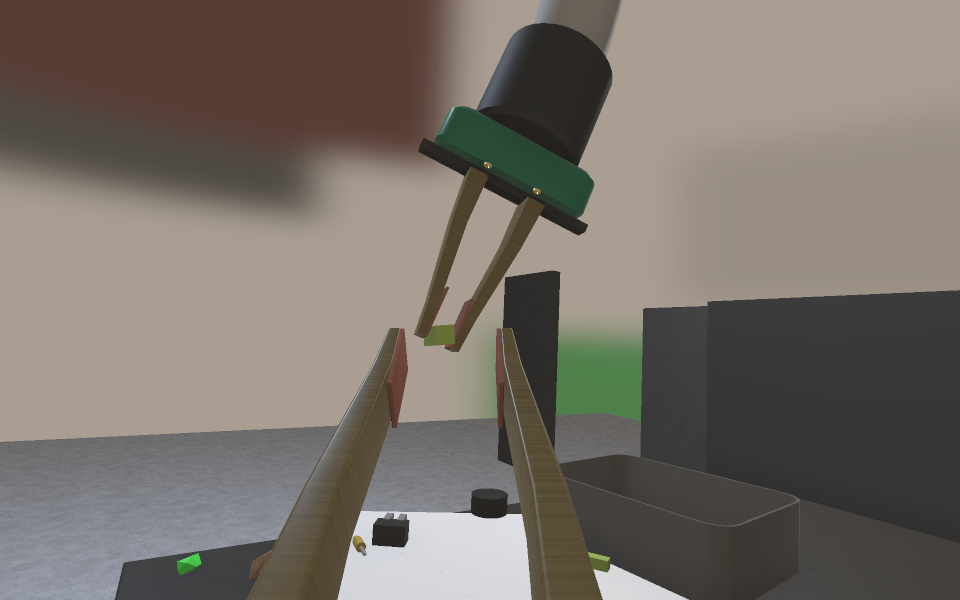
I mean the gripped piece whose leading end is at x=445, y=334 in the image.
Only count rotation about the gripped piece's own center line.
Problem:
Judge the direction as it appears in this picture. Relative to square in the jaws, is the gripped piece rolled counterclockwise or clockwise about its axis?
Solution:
counterclockwise

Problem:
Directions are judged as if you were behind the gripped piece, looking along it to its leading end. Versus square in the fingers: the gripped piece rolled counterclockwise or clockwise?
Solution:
clockwise

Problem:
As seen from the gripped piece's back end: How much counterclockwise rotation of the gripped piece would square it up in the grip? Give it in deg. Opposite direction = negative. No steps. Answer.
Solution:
29

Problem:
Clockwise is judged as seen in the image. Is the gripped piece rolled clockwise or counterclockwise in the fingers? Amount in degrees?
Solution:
29° counterclockwise
